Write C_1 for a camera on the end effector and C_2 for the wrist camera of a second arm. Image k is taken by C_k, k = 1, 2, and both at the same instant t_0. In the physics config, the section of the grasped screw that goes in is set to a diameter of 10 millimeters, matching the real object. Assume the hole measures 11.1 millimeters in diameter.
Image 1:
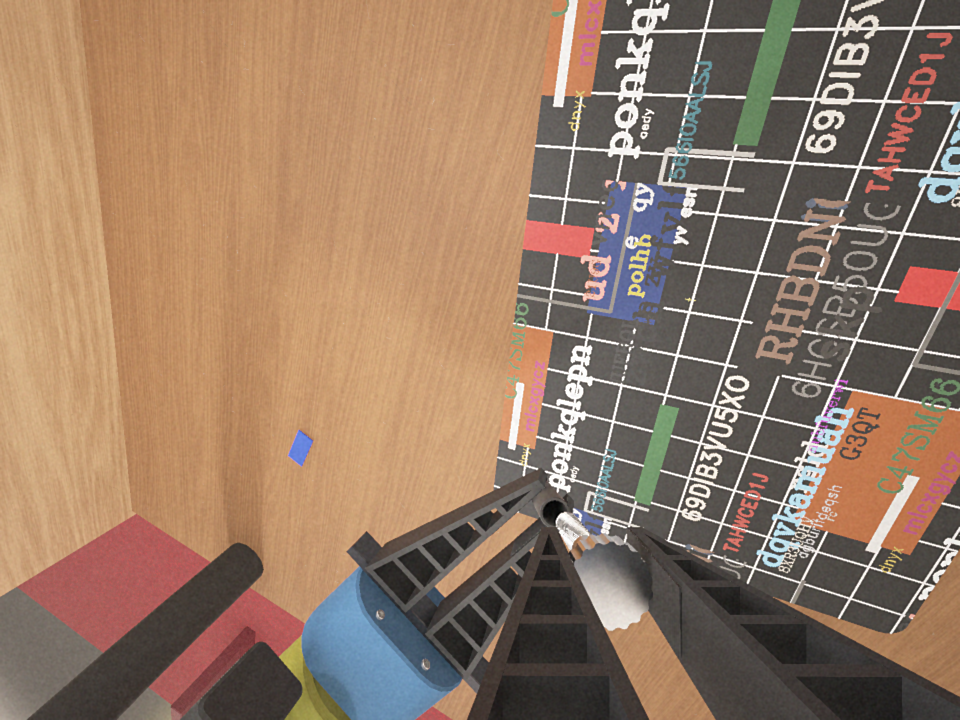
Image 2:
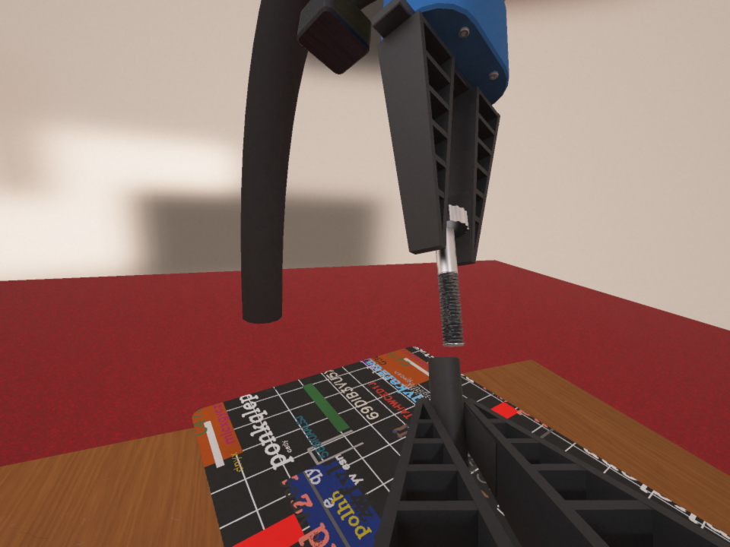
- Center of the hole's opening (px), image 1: (555, 513)
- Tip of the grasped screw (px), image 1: (567, 523)
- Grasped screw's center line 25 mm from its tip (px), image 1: (580, 541)
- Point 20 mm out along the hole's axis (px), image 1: (563, 525)
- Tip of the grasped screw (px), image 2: (453, 345)
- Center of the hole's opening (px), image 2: (443, 357)
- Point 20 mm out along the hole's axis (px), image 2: (440, 313)
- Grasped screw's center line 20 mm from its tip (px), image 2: (450, 302)
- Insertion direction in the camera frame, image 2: [0.00, 0.95, -0.31]
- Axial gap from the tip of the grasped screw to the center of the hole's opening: 5.4 mm
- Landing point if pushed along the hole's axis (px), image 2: (454, 358)
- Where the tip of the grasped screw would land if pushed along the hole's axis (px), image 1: (564, 520)
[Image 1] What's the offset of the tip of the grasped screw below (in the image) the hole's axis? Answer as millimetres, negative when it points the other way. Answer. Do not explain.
3.0
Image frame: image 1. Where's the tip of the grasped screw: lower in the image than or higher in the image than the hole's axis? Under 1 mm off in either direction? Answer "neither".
Lower
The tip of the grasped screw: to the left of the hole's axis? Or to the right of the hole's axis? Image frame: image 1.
Right
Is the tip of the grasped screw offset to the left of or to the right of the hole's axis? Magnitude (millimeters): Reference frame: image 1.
Right, 4.3 mm
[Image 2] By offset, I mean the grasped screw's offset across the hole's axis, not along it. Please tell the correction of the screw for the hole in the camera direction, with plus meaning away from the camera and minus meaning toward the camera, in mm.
-2.2 mm
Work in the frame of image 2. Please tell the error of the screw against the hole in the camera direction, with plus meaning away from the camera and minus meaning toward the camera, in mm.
+2.2 mm
